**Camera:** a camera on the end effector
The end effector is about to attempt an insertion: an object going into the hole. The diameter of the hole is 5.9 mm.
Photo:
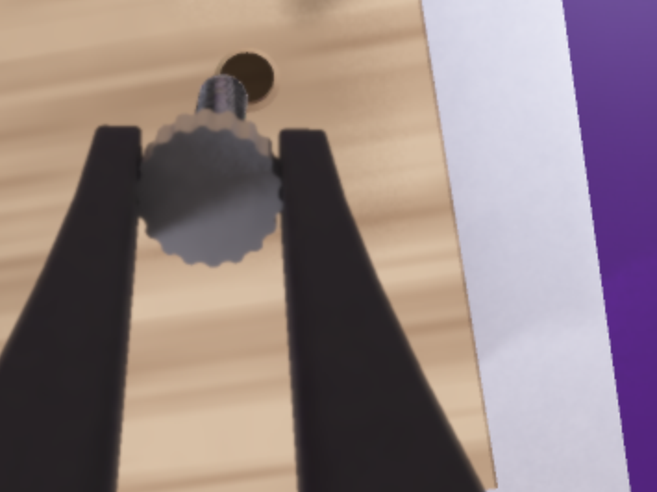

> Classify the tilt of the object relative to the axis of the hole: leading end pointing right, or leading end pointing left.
right
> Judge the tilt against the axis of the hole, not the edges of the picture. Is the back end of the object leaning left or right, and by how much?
Left, 2.8°
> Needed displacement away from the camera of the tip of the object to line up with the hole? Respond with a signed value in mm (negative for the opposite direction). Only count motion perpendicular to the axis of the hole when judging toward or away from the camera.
1.2
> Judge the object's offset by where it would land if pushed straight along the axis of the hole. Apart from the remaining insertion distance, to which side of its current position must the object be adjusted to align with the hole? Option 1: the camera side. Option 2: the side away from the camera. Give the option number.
2
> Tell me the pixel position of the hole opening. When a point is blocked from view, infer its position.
[247, 80]
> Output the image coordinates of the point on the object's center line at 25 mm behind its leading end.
[210, 182]
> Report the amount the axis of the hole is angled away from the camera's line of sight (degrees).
15.7°
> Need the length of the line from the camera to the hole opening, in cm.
15.1 cm
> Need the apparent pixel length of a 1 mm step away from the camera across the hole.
9.0
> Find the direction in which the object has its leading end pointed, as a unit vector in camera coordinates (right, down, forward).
[0.13, -0.18, 0.98]
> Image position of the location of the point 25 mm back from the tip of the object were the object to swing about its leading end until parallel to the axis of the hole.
[225, 182]
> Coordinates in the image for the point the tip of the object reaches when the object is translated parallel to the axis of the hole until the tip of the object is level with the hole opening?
[222, 70]
